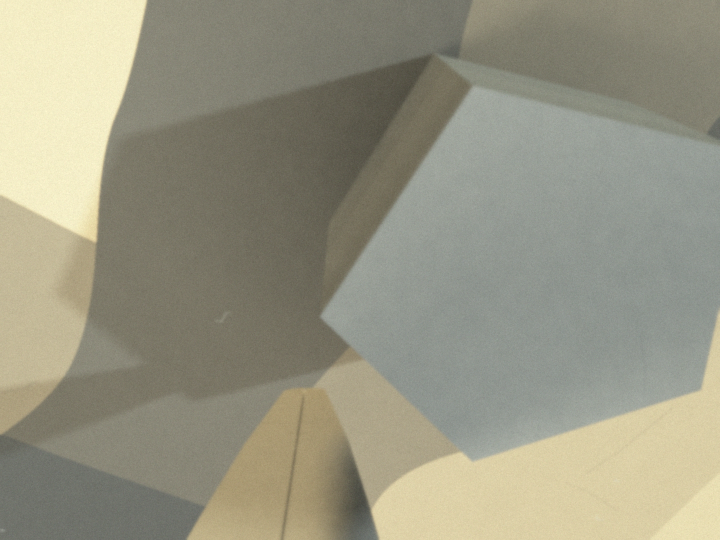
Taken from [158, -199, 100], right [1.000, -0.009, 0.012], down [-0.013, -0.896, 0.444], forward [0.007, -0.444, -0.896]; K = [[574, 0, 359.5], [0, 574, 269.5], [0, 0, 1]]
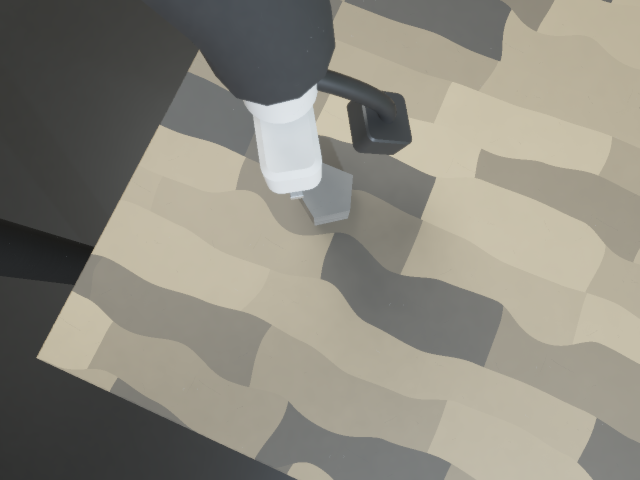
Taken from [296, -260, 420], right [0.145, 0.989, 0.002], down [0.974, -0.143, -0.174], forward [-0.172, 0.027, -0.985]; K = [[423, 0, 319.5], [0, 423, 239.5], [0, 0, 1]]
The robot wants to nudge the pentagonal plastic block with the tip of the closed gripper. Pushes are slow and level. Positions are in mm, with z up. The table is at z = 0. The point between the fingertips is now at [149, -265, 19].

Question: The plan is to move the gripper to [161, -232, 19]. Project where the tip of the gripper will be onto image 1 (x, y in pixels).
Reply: [372, 225]

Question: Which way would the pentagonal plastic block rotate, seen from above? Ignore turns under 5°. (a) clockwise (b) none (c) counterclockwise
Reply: a

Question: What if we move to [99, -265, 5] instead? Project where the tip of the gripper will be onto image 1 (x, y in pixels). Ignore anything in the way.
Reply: [61, 358]

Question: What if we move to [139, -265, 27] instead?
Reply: [242, 431]

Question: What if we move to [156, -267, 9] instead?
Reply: [347, 372]

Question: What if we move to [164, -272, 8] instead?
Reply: [389, 392]
